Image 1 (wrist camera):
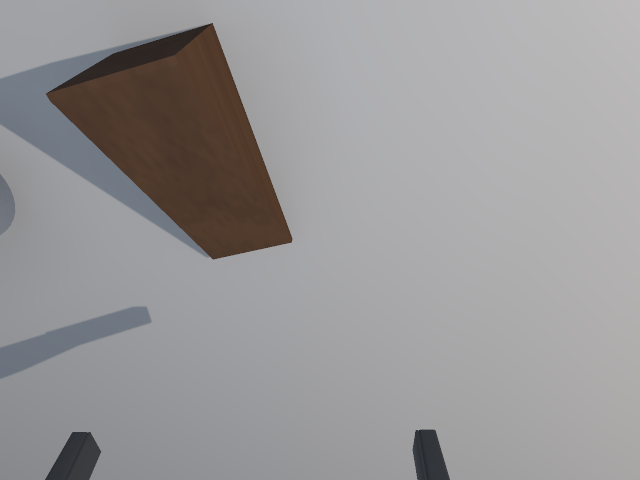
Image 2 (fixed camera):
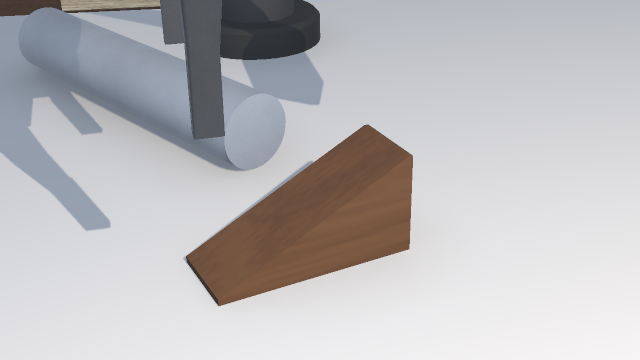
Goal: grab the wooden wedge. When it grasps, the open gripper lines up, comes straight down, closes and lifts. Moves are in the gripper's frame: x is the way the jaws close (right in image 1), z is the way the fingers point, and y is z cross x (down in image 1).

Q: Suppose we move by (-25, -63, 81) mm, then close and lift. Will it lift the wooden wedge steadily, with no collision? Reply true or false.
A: true
